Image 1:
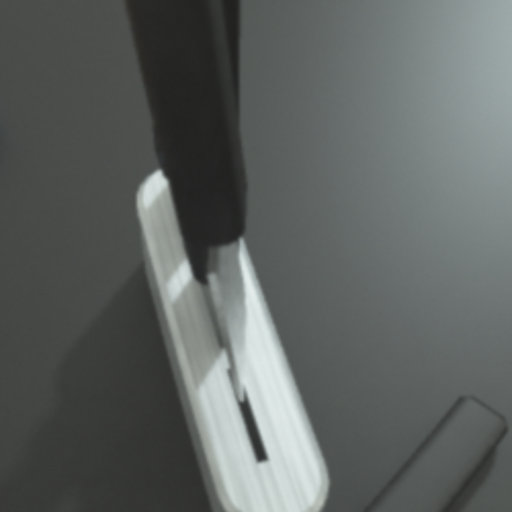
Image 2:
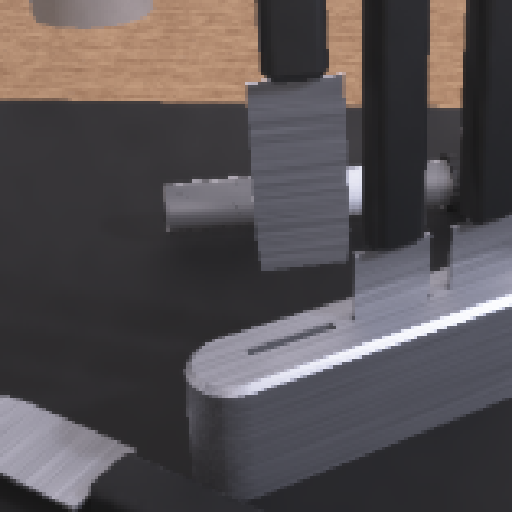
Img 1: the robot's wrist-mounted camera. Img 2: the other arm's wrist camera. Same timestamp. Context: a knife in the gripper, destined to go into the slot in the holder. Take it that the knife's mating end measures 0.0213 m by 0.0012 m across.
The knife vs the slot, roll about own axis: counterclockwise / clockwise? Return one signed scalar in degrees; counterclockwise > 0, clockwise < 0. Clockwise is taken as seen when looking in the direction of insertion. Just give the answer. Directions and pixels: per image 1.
-18
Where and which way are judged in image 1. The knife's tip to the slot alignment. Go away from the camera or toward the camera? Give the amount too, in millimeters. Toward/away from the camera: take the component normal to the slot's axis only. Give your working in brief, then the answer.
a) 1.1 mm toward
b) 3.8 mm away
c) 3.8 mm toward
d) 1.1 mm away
Image 1: tip at (243, 354), slot at (247, 413)
Image 2: tip at (304, 265), slot at (291, 339)
Let g be the gap along the axis, d the offset away from image 1's camera, and s the offset to the right in image 1
s ≈ -1.0 mm
In image 1 it looks 11.3 mm out along the axis: 0.42 g + 0.91 d + 0.01 s = 11.3
In image 2 it looks 16.2 mm out along the axis: 0.82 g + 0.08 d - 0.57 s = 16.2
Solving: g = 18.7 mm, d = 3.8 mm
So: c
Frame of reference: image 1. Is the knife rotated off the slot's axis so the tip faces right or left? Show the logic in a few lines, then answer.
Tip at (243, 354)
50 mm back along its center line: (210, 189)
If it were straight, that would be at (246, 186)
The difference has a component of 35.1 px left
At about 6.99 px/mm, that's 35.1 / 6.99 = 5.0 mm
Its top leans asin(5.0 / 50) = 6° that way, so its tip points right
So: right
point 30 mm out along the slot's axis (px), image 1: (249, 343)
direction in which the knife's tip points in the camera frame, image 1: [0.10, 0.75, 0.65]
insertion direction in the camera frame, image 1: [0.00, 0.76, 0.65]
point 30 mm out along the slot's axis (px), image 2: (287, 225)
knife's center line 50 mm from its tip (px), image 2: (293, 51)
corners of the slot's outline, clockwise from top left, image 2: (245, 350), (331, 322), (336, 328), (249, 356)
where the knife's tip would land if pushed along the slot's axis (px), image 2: (306, 334)
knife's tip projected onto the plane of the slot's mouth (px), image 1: (242, 397)
